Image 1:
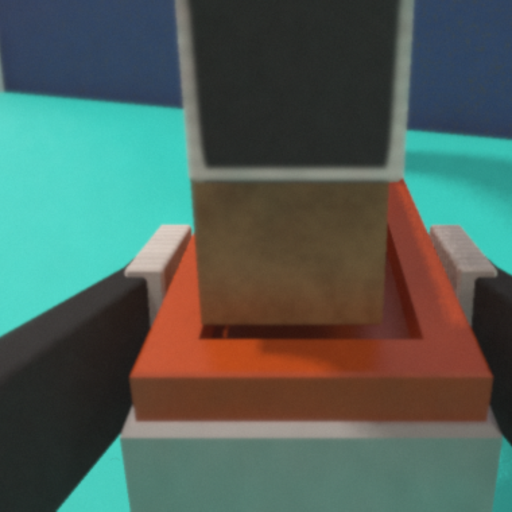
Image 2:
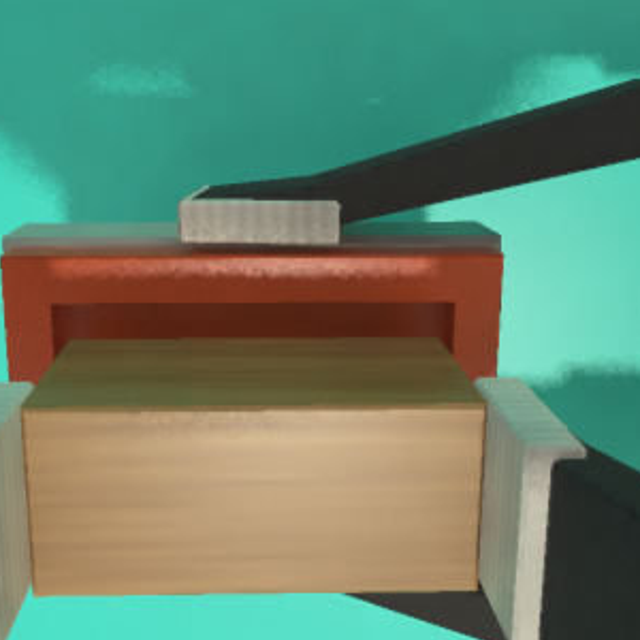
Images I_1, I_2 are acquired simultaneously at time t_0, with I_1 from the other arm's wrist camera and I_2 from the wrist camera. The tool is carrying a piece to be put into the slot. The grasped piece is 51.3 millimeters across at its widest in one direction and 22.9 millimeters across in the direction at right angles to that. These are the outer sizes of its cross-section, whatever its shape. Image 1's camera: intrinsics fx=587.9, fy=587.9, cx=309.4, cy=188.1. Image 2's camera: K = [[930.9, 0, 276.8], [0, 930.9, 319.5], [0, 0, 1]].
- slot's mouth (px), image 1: (310, 240)
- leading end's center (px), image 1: (296, 240)
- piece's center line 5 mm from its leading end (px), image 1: (295, 212)
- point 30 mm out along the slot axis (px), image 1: (310, 60)
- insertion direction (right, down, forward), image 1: [0.00, 0.94, 0.35]
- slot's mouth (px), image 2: (254, 398)
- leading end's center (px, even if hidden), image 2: (255, 414)
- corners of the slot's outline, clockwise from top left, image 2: (50, 303), (455, 301), (446, 486), (61, 490)
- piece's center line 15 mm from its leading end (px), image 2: (255, 454)
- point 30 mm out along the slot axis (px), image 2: (255, 484)
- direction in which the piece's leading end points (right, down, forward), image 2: [-0.03, -0.24, 0.97]
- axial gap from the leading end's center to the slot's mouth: 0 mm
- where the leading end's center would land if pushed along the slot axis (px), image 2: (255, 414)
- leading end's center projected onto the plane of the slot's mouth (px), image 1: (296, 241)
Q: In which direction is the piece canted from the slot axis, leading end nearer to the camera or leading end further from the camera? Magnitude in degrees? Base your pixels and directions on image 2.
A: 0 degrees
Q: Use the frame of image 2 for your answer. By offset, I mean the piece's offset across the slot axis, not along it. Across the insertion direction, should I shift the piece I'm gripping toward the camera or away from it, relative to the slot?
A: I should shift it toward the camera.
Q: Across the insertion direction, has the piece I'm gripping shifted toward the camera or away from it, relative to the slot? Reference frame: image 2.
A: It has shifted away from the camera.
